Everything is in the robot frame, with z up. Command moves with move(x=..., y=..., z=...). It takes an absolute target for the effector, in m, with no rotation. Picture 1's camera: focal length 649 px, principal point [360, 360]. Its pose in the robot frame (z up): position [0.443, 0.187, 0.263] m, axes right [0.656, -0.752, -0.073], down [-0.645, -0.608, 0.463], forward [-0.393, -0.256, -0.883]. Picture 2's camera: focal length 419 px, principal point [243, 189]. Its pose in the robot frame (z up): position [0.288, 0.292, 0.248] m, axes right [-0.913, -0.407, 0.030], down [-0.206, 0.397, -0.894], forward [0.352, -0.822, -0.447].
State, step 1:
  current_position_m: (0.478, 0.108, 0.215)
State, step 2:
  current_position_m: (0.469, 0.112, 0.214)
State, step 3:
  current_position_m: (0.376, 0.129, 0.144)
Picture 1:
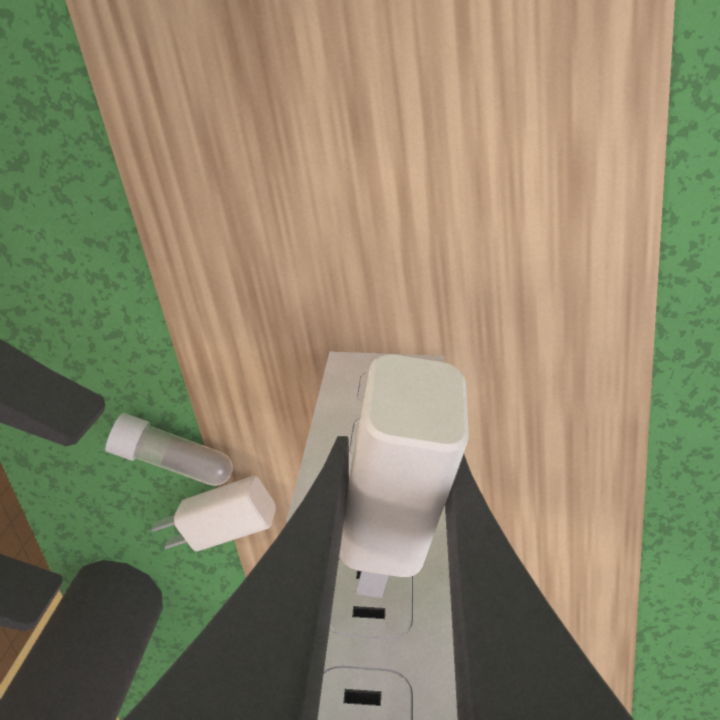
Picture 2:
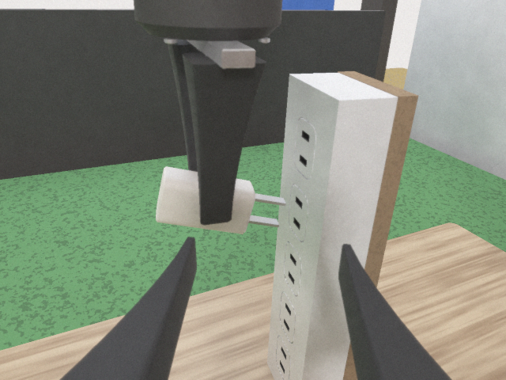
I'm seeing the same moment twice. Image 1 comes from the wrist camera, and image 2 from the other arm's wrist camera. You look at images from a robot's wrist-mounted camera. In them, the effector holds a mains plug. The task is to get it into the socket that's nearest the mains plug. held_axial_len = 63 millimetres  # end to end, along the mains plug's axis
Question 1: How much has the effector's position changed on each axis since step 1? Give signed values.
(-0.102, 0.021, -0.071)
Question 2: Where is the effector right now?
(0.376, 0.129, 0.144)
